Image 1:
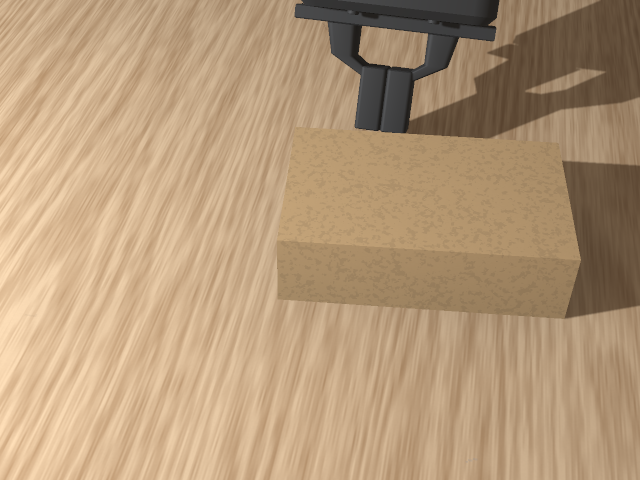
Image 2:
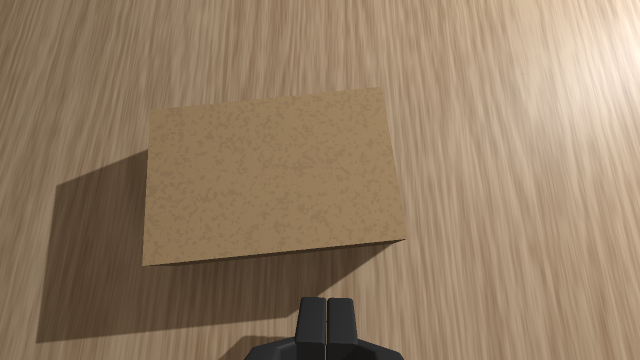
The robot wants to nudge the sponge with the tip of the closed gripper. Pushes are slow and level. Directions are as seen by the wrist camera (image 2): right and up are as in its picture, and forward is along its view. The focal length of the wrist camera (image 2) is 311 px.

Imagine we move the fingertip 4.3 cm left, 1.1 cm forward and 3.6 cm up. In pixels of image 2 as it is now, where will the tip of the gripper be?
(235, 230)

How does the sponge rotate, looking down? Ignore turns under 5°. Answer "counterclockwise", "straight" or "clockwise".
clockwise
